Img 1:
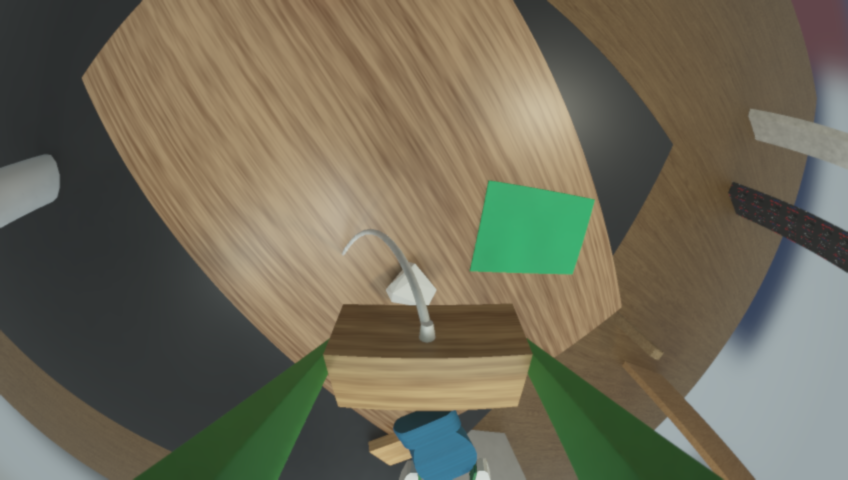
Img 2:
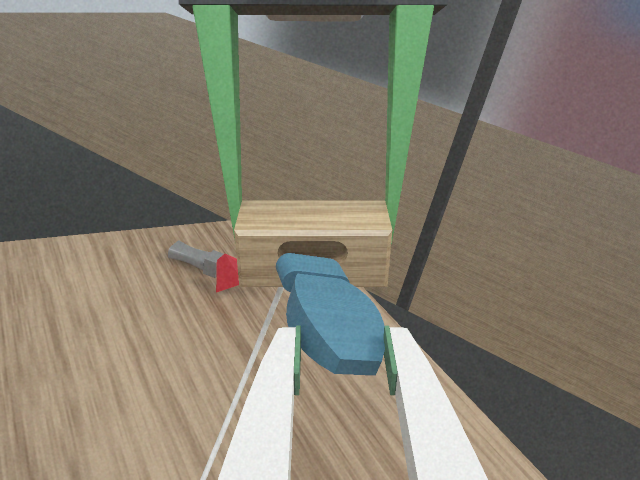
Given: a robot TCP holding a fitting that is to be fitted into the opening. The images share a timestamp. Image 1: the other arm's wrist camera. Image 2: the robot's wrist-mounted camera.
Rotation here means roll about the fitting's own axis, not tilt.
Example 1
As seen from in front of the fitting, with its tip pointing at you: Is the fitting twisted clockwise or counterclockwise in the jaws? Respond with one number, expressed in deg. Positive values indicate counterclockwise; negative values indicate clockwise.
18.0
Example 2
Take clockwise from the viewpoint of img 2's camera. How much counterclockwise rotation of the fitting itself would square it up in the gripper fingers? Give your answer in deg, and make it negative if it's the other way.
18.0
